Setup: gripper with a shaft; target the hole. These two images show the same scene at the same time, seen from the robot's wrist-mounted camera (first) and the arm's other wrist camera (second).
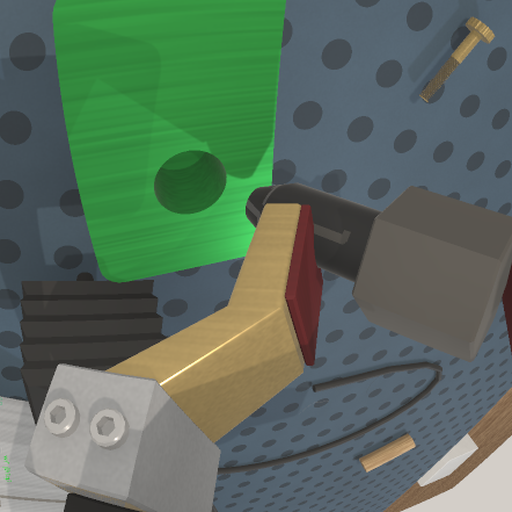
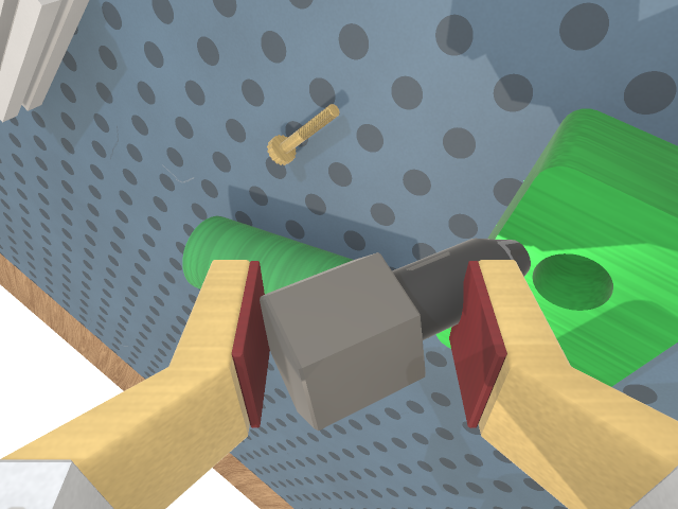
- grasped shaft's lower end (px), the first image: (257, 204)
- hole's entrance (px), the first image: (190, 183)
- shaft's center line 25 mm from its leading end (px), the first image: (356, 242)
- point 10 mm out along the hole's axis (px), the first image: (200, 211)
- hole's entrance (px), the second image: (571, 283)
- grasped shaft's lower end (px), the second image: (516, 257)
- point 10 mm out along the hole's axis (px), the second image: (561, 313)
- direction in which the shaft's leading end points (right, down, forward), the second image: [0.89, -0.34, 0.32]
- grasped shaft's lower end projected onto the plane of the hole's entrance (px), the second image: (523, 241)
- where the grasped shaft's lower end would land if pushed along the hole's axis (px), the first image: (249, 189)
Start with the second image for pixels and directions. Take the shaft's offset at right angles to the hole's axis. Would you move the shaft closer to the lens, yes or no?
No
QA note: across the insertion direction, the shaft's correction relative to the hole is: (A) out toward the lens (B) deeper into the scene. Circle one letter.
B
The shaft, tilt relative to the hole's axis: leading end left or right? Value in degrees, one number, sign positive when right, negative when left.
33
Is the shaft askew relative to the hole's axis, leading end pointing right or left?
right
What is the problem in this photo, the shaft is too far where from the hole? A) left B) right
A
